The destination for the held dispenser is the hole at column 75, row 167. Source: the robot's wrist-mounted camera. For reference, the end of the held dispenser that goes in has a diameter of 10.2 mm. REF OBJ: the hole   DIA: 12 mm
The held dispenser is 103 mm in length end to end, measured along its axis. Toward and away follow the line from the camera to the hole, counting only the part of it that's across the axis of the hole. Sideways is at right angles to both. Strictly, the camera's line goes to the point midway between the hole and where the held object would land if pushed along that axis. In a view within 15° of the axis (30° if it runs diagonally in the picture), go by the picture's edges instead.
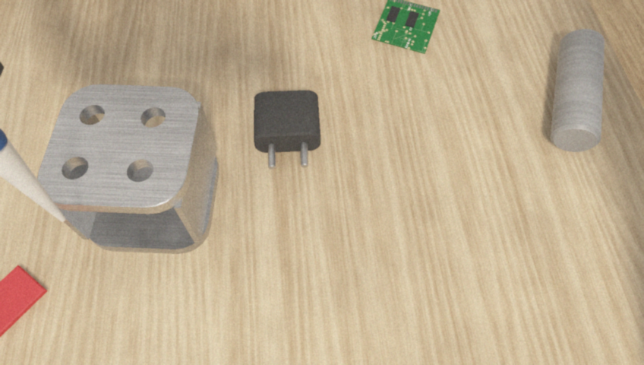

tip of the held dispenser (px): (62, 219)
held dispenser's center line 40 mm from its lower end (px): (11, 166)
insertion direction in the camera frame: [-0.01, 0.47, 0.88]
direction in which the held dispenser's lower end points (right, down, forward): [-0.05, 0.49, 0.87]
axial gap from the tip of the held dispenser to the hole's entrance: 18.1 mm
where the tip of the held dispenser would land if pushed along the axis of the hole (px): (82, 236)
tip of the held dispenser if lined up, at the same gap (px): (56, 146)
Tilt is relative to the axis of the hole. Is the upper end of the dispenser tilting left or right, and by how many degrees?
Right, 2 degrees
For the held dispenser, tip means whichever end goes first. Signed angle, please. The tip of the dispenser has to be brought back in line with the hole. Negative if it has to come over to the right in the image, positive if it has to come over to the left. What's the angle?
-2°
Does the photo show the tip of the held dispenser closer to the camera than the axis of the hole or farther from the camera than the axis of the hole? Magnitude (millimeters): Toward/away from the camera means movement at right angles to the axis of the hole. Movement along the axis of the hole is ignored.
closer, 30.6 mm
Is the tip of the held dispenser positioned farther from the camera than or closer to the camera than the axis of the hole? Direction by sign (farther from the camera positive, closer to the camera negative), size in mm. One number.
-30.6
